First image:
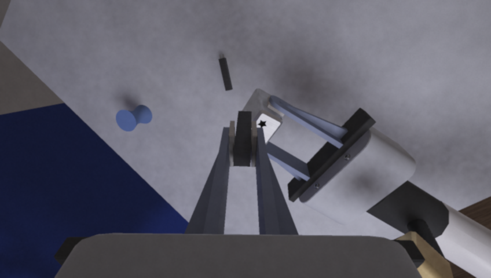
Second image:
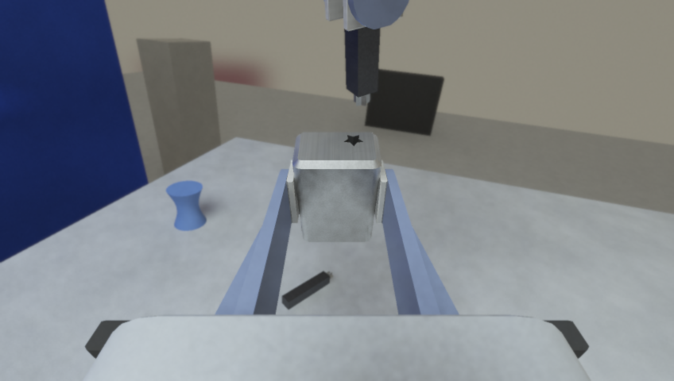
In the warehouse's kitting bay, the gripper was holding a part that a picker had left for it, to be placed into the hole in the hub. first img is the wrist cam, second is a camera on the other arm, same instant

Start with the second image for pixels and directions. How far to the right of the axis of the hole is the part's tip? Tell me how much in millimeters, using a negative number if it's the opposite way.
2.1
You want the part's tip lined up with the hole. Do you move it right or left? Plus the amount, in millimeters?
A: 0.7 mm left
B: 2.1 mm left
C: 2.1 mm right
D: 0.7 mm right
B
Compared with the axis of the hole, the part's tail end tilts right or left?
Left
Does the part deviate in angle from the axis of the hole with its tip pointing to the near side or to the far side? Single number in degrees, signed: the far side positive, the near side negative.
-2
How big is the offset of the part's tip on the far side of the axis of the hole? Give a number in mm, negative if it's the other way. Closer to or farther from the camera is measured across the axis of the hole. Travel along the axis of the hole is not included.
16.4
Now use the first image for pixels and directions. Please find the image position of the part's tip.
(245, 113)
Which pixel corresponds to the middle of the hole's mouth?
(262, 124)
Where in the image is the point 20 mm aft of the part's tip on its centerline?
(244, 129)
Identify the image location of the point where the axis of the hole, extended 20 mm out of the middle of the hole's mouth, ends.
(265, 139)
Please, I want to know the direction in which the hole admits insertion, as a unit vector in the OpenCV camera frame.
[-0.02, -0.55, 0.84]
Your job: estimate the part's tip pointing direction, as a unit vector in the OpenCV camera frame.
[0.03, -0.57, 0.82]
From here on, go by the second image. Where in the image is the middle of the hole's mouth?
(353, 139)
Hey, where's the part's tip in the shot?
(361, 102)
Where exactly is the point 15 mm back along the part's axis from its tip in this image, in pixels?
(361, 62)
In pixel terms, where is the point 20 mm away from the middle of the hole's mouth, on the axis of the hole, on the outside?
(356, 85)
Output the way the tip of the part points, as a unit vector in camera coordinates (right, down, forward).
[0.05, 0.72, 0.69]
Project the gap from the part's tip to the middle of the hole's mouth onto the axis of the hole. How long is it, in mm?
5.1 mm
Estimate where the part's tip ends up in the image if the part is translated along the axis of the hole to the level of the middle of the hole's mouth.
(360, 114)
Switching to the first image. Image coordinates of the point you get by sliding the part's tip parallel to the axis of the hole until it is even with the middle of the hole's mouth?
(245, 109)
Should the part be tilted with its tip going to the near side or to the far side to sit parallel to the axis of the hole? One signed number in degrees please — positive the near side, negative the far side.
-1
